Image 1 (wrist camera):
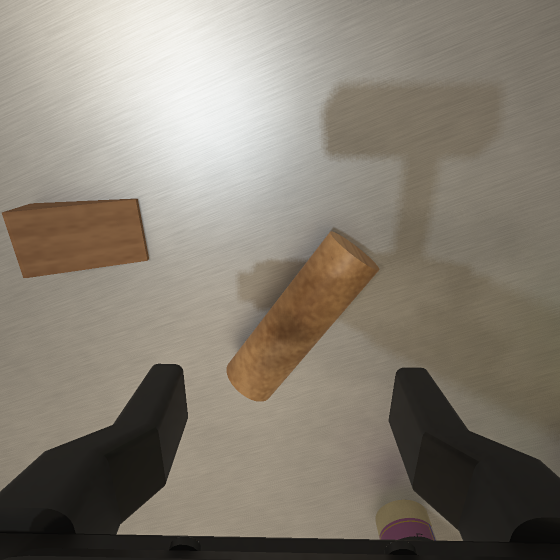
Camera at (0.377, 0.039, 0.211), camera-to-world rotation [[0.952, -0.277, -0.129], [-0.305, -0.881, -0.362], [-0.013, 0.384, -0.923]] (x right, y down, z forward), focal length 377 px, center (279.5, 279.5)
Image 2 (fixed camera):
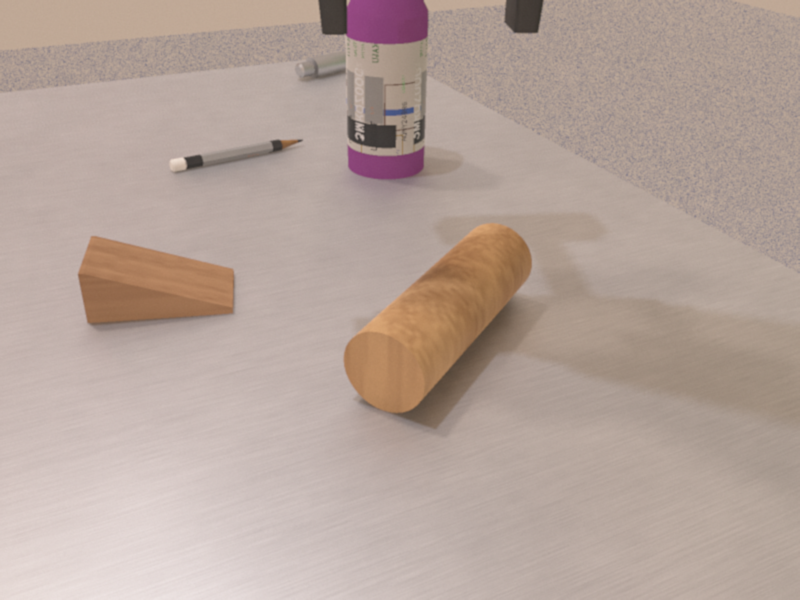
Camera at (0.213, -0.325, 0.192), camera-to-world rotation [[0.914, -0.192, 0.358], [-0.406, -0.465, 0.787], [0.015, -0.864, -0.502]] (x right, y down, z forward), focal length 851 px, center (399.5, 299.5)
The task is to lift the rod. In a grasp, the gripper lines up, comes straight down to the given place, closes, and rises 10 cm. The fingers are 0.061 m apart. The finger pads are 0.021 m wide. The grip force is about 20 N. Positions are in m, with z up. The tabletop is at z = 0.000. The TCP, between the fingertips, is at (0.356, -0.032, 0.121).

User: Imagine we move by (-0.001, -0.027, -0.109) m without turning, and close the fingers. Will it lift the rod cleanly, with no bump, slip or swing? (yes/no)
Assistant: yes

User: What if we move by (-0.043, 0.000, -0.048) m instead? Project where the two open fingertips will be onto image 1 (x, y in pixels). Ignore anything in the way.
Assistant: (121, 343) and (263, 345)

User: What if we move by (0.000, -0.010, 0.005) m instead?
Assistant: (195, 431) and (403, 435)
